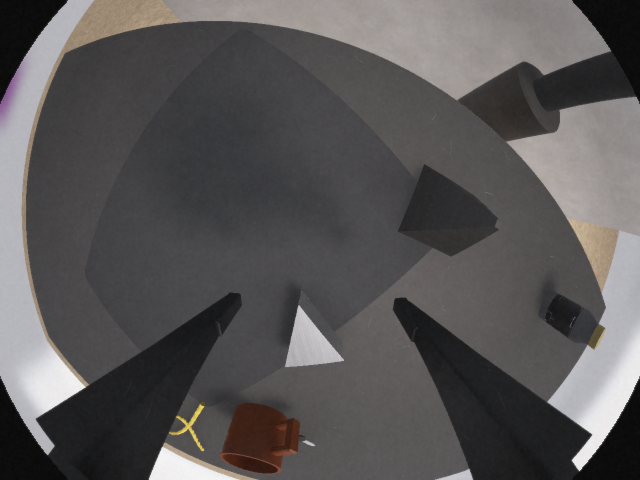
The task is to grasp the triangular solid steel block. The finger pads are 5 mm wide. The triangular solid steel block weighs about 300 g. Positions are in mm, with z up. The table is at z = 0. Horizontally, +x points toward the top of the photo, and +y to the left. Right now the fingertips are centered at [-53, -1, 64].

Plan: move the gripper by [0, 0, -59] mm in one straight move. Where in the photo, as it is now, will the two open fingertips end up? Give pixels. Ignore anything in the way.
[267, 264] and [369, 267]

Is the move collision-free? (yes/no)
yes

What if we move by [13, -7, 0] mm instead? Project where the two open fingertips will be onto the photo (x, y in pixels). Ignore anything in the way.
[251, 277] and [408, 280]

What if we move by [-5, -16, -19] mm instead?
[278, 294] and [406, 295]

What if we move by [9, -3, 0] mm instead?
[245, 284] and [401, 287]
